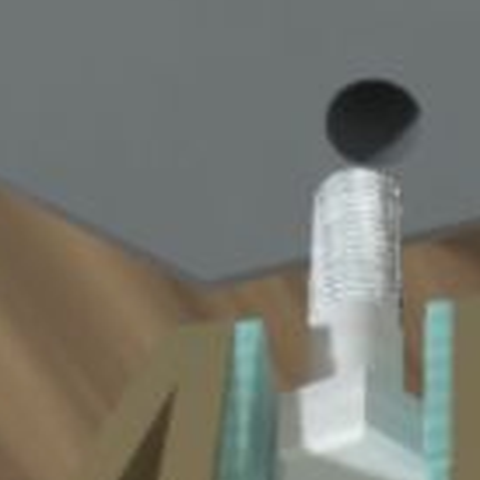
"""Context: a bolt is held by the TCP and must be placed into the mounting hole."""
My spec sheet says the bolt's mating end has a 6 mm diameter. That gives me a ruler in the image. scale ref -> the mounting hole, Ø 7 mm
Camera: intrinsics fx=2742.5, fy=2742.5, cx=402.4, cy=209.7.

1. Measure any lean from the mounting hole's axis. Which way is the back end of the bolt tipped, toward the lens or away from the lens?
Away from the lens
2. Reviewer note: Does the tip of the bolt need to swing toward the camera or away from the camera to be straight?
The tip needs to swing 6° away from the camera.
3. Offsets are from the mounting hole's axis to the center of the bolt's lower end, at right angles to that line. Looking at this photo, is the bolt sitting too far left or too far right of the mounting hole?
It's sitting too far left.
